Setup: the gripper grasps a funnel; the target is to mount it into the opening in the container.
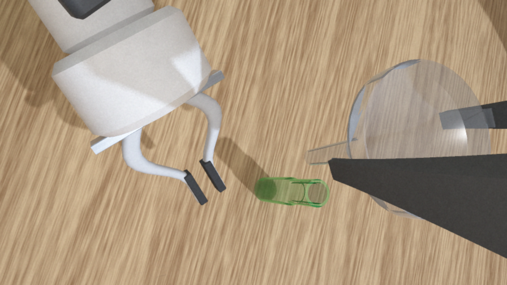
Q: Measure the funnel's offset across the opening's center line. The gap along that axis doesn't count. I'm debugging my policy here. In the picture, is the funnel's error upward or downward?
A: Upward

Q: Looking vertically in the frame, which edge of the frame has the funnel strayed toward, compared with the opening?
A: The top edge

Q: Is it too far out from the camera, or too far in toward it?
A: Too far in toward the camera, 20.7 mm.

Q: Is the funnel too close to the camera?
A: Yes.

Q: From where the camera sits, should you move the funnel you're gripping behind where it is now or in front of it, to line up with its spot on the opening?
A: Behind
